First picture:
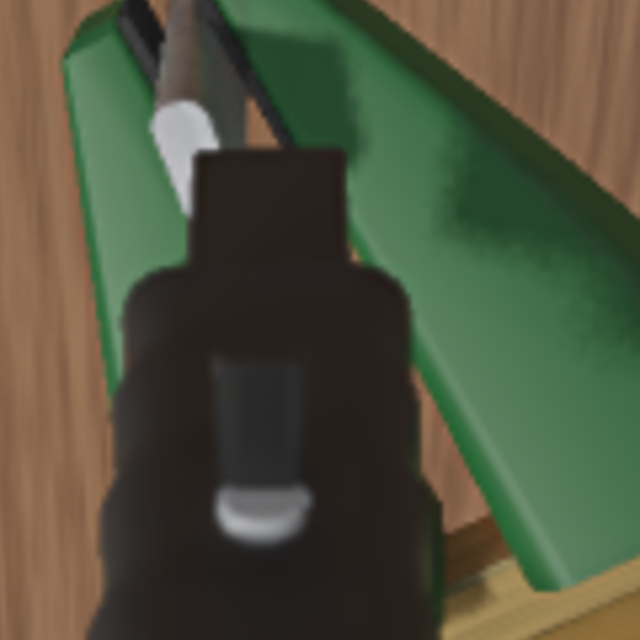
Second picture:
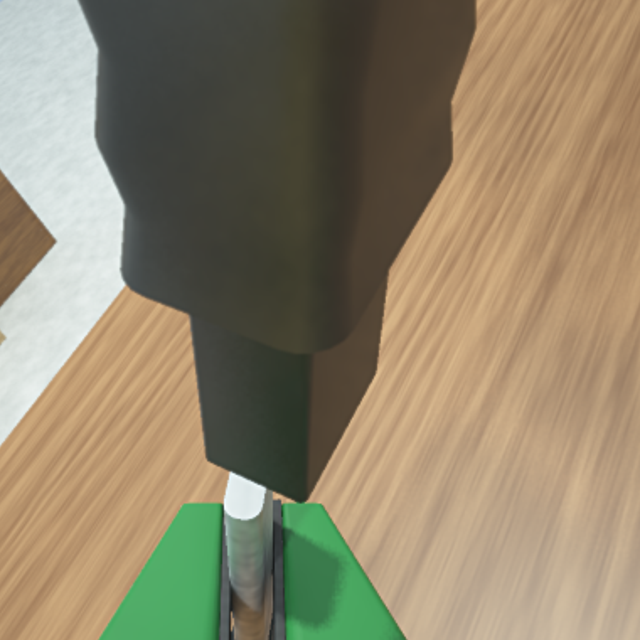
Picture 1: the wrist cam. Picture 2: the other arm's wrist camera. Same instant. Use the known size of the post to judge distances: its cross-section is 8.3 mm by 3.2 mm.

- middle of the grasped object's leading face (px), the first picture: (270,258)
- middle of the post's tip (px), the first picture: (198,169)
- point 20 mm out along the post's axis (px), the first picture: (183,335)
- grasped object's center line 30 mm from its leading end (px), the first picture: (268,586)
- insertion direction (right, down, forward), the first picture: [0.03, -0.49, 0.87]
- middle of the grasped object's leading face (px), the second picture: (294,414)
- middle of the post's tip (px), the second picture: (248,474)
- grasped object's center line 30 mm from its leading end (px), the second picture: (300,33)
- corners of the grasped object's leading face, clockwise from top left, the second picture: (286,336), (378,371), (304,508), (202,461)
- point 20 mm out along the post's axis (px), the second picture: (241,304)
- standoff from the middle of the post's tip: 10.9 mm
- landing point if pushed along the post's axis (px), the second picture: (292,497)
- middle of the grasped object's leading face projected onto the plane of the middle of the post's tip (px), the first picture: (273,172)
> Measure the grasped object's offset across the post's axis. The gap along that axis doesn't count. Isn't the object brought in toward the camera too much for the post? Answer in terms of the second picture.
Yes
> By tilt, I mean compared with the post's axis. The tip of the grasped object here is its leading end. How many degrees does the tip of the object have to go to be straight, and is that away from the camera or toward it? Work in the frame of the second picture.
2°, toward the camera
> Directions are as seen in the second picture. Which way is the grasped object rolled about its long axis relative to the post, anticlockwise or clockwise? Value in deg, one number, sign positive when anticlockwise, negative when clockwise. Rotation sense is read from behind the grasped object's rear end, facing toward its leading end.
-19
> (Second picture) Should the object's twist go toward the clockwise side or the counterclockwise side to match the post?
counterclockwise
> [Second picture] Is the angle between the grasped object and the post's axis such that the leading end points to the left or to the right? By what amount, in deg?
0 degrees
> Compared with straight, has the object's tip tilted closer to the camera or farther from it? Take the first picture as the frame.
Closer to the camera.
